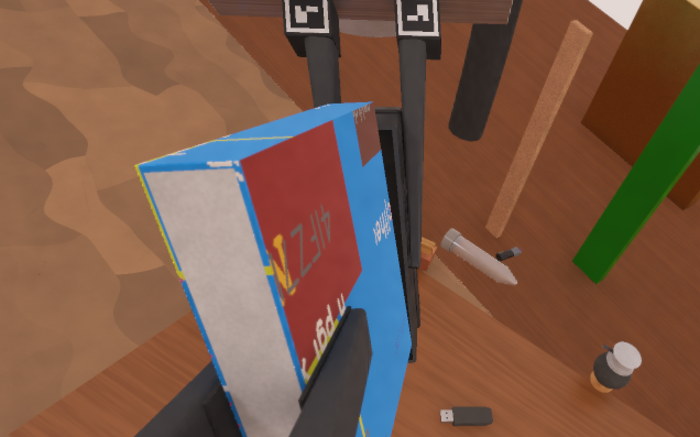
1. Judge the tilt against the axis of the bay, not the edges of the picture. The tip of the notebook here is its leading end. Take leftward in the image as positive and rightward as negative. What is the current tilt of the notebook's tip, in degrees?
-5.5°
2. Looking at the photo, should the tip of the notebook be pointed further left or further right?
It should be pointed further left.
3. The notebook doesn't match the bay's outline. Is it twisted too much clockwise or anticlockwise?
anticlockwise
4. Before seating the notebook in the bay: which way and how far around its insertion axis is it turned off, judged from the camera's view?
counterclockwise 3.3°
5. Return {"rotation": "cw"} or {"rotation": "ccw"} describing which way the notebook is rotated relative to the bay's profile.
{"rotation": "ccw"}
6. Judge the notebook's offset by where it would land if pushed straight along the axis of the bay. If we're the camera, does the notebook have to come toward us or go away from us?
away from us
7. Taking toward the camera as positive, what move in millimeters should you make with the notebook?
-11.5 mm
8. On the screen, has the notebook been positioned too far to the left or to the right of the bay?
It has been positioned too far to the left.
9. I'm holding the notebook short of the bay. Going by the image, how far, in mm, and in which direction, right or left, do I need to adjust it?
2.7 mm, right
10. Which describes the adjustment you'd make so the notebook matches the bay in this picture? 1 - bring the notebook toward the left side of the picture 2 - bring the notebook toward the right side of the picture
2
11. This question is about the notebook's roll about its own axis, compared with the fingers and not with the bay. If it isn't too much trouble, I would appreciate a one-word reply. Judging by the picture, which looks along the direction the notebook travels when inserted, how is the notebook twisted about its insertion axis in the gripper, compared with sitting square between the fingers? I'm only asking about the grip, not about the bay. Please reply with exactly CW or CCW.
CCW
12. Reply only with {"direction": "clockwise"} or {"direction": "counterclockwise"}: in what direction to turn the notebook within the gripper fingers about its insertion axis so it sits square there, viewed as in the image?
{"direction": "clockwise"}
